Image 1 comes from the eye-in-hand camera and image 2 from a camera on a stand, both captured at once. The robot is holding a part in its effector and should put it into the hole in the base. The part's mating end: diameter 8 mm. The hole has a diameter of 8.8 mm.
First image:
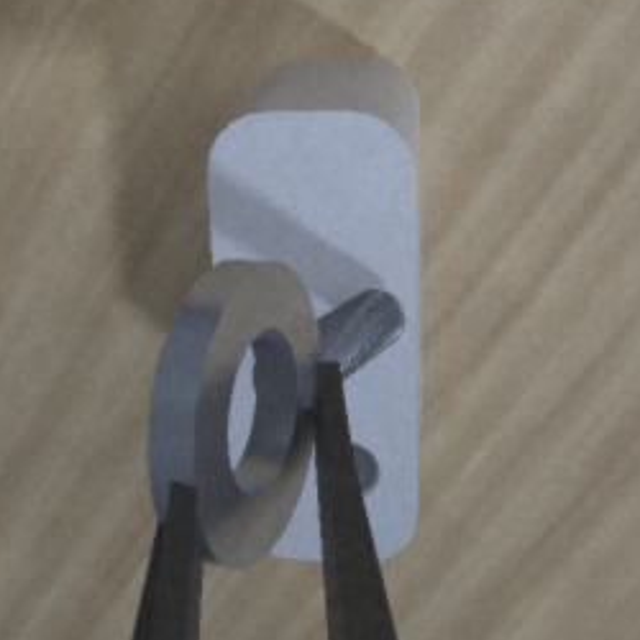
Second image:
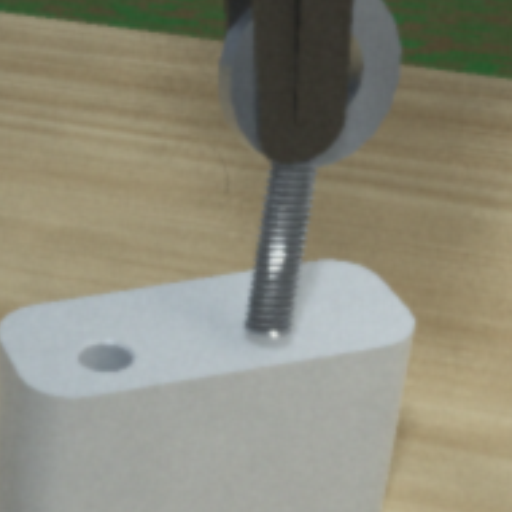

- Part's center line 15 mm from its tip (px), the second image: x=281, y=240
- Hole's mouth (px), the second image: x=105, y=355
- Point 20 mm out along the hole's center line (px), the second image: x=111, y=248

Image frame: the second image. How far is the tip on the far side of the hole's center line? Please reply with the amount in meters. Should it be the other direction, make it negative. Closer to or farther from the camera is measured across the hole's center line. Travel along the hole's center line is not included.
0.0057

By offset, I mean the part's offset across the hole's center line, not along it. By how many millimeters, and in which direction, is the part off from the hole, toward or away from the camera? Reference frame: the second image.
5.7 mm away from the camera
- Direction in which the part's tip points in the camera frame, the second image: [-0.09, 0.92, 0.37]

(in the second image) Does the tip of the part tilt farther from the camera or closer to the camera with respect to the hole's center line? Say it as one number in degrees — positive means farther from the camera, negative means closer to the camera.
-19

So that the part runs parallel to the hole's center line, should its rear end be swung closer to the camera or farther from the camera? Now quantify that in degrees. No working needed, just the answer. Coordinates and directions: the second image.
19° closer
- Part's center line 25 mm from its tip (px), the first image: x=307, y=364
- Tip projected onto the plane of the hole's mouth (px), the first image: x=379, y=307
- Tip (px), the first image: x=378, y=317
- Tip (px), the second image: x=266, y=331
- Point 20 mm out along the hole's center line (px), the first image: x=332, y=559
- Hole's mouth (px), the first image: x=346, y=471
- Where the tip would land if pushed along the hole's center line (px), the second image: x=264, y=348

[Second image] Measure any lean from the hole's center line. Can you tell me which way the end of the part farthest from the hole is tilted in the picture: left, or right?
Right

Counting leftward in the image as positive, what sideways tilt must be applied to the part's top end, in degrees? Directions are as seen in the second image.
3°

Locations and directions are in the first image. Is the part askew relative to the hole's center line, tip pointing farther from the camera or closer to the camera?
Farther

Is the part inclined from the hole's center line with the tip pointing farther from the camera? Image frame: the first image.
Yes
